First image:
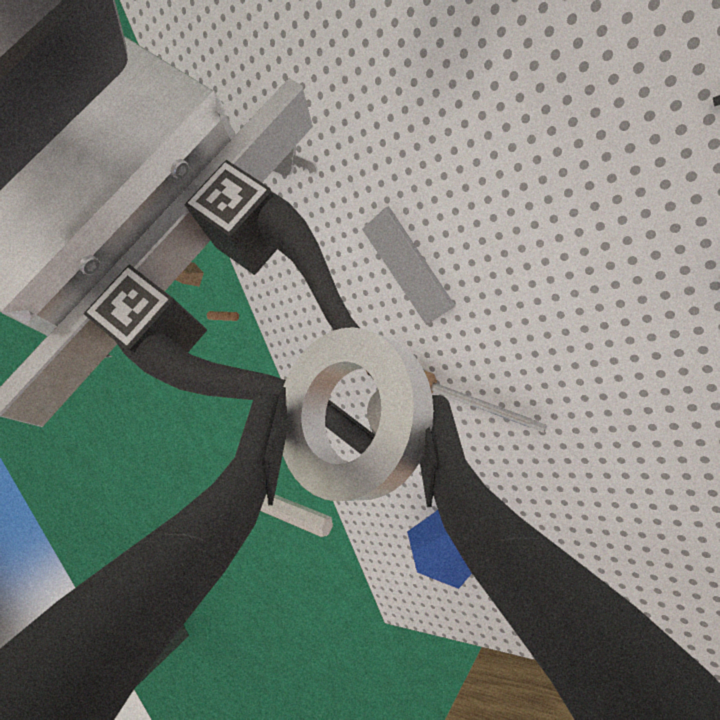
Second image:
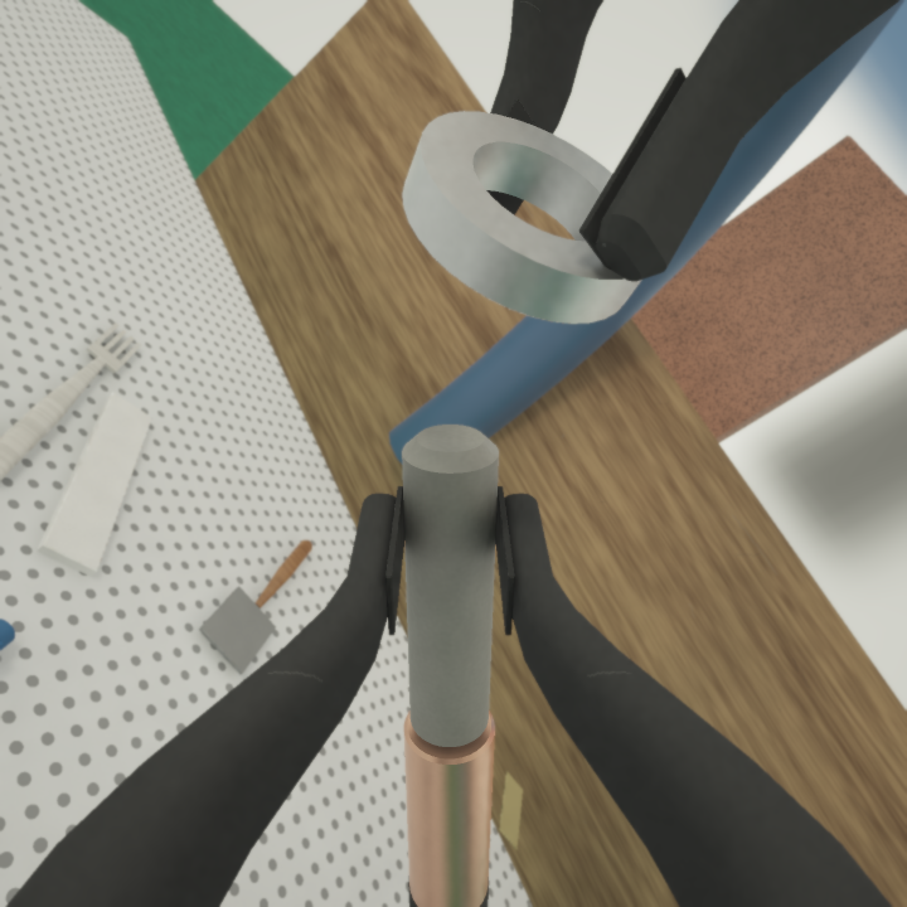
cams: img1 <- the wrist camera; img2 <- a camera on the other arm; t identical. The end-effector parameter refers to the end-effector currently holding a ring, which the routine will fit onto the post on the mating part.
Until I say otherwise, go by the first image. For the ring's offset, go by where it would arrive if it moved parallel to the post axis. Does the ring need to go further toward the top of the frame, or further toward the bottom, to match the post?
Further toward the top

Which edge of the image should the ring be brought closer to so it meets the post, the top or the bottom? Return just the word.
top

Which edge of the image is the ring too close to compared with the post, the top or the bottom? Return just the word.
bottom

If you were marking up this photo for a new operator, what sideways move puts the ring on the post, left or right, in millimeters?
Right, 5.8 mm

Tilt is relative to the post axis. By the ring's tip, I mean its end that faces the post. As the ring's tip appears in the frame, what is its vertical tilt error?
Tip tilted up

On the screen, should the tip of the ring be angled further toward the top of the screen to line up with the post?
No

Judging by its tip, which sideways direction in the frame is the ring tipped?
Right

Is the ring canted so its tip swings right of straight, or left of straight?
Right
